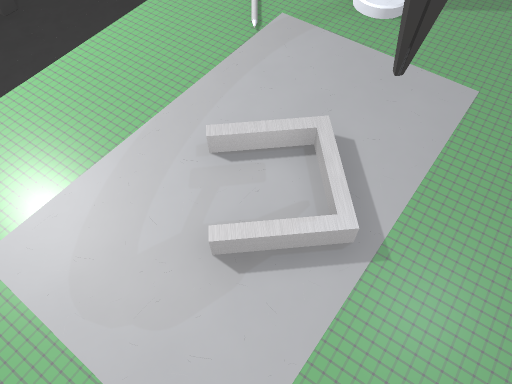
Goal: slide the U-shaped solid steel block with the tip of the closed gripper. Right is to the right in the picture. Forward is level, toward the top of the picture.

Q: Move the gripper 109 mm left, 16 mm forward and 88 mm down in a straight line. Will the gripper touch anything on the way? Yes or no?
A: No
